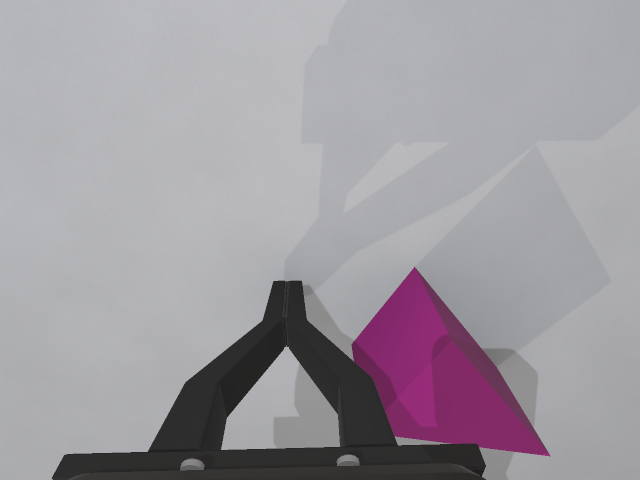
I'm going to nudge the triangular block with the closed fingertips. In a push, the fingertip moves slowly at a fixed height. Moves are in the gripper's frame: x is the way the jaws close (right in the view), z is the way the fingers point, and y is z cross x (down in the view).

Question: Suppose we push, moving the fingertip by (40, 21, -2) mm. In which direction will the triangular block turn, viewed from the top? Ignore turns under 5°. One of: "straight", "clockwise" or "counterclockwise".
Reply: counterclockwise

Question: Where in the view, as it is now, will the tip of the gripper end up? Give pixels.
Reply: (385, 336)

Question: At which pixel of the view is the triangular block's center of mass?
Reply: (437, 365)

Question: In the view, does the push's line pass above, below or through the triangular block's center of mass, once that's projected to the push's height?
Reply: Below it

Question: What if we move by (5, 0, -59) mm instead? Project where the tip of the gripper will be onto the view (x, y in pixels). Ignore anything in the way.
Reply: (297, 440)

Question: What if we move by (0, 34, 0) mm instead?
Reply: (292, 354)

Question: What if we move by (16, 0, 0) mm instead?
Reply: (328, 294)
